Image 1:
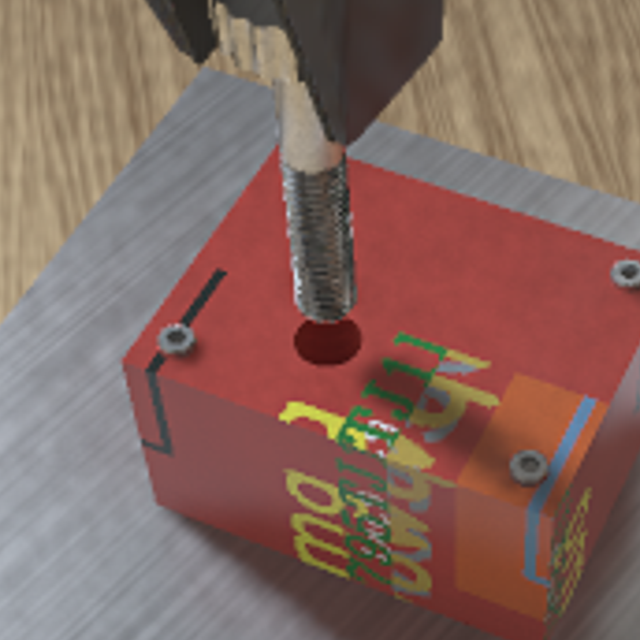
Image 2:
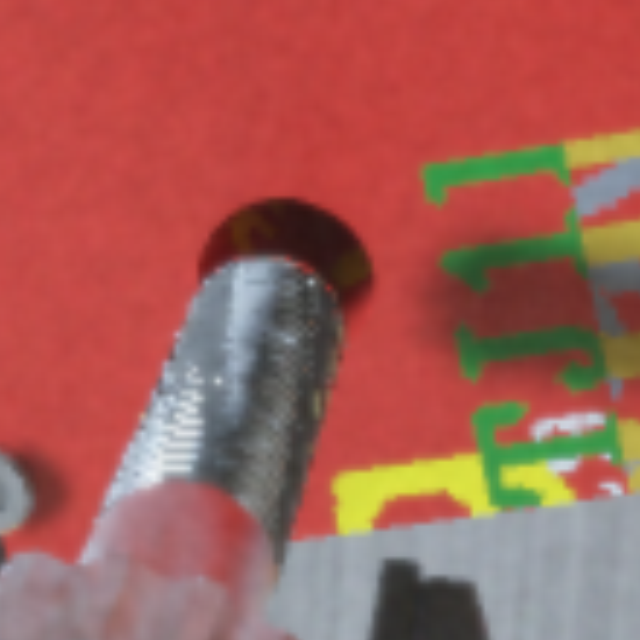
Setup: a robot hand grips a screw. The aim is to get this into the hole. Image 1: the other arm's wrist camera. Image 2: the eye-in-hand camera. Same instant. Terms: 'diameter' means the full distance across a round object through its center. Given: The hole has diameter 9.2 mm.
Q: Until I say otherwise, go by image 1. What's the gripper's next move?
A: It's lined up and straight, so push it straight in.
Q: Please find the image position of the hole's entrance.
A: [328, 339]
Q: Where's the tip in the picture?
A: [327, 301]
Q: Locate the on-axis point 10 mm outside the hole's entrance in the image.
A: [323, 290]
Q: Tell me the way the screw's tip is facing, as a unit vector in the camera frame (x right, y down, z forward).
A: [0.00, 0.61, 0.80]
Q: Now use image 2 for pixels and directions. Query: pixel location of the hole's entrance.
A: [285, 282]
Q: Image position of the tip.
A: [268, 327]
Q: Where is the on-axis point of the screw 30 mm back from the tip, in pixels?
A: [172, 592]
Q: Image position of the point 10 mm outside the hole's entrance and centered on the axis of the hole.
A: [260, 353]
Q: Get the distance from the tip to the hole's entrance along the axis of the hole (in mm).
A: 7.5 mm
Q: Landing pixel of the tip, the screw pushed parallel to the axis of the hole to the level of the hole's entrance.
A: [287, 275]
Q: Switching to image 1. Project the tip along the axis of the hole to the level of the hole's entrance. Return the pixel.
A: [330, 338]
